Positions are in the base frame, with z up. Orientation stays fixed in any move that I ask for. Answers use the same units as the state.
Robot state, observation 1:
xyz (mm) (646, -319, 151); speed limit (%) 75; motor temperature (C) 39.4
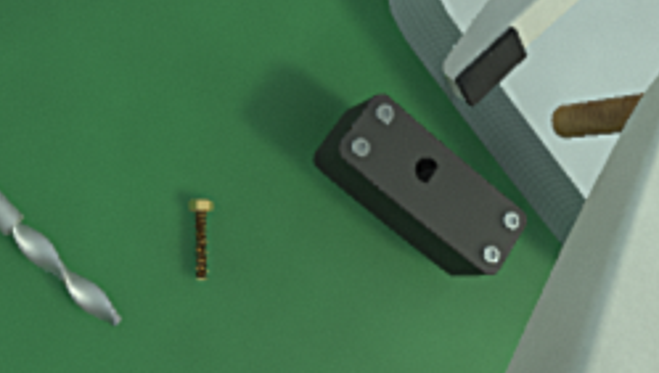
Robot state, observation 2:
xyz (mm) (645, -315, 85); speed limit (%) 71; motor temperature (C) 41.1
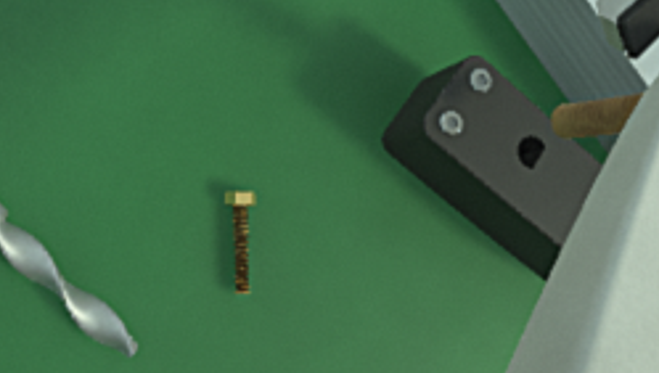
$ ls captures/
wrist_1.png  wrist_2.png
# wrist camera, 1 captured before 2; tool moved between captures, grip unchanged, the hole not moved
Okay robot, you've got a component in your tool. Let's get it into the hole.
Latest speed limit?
71%
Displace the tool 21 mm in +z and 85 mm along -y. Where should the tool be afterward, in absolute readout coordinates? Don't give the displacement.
(645, -400, 106)
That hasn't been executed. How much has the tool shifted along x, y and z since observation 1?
(-1, 4, -66)
